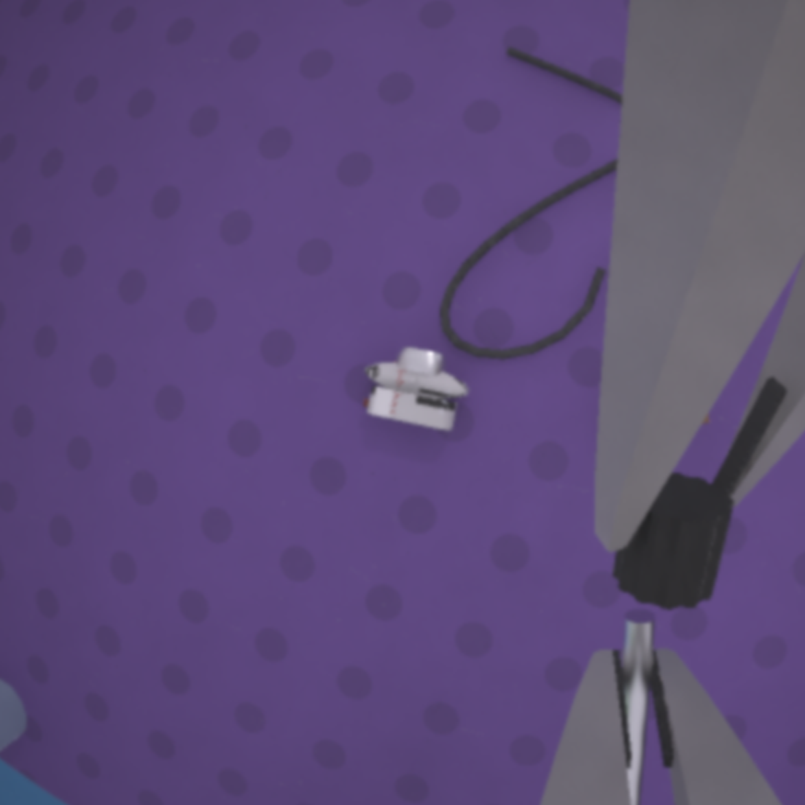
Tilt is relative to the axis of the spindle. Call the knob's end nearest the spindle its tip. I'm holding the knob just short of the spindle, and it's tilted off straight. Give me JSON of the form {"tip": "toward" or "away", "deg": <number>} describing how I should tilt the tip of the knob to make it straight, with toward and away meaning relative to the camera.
{"tip": "toward", "deg": 7}
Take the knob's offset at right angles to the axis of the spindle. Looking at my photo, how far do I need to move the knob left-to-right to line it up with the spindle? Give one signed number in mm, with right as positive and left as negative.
-4.5 mm
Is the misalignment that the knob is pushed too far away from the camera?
No
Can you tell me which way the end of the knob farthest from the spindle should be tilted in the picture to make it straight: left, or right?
Left
